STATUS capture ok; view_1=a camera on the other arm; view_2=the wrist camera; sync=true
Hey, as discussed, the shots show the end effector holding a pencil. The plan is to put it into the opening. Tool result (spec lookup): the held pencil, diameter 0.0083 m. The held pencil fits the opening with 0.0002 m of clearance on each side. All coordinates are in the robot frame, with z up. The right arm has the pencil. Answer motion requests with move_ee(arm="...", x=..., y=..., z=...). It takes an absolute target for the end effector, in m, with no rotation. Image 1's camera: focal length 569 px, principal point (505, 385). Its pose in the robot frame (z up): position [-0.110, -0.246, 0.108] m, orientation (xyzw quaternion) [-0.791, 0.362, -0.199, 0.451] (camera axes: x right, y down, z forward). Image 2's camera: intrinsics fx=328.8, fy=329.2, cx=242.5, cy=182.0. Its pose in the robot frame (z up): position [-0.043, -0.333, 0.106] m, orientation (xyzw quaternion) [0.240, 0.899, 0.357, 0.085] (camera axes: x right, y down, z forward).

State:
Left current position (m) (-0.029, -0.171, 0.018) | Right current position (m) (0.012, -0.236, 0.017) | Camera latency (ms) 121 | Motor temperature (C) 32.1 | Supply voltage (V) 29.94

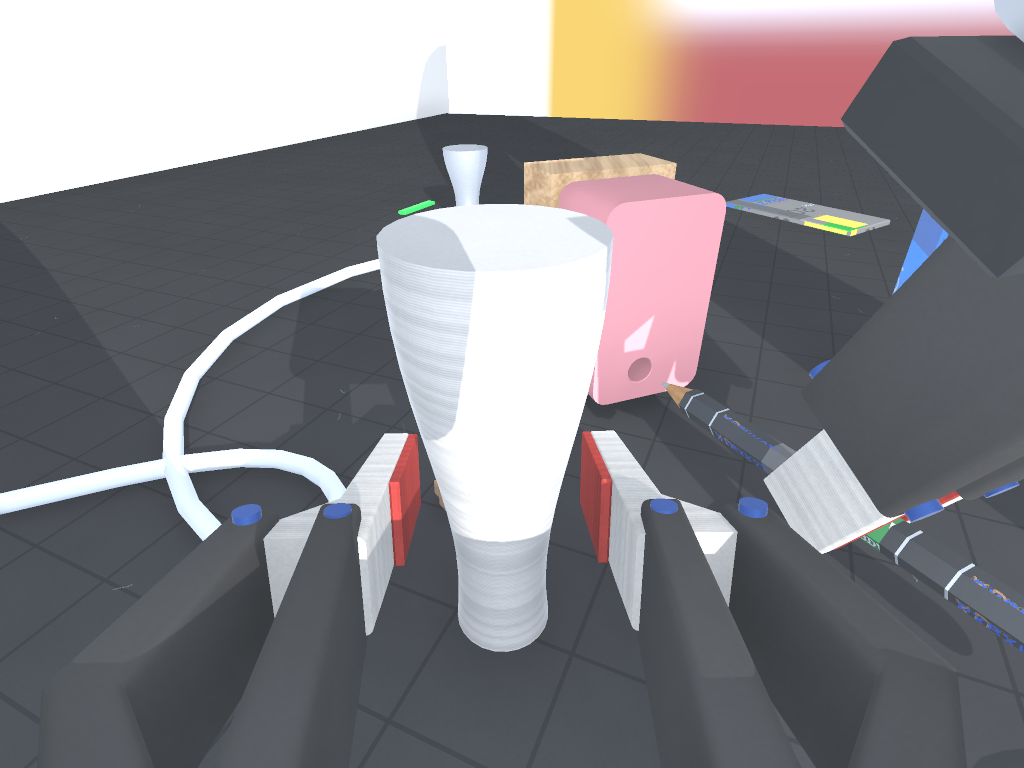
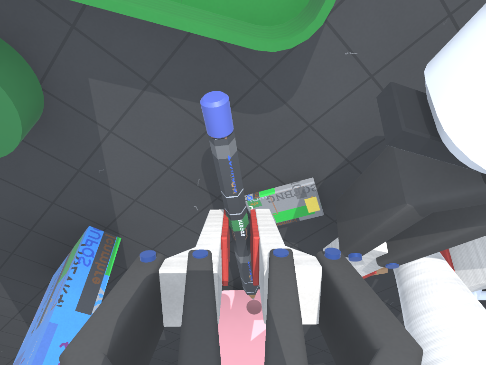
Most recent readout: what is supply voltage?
29.94 V
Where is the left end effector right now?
(-0.029, -0.171, 0.018)
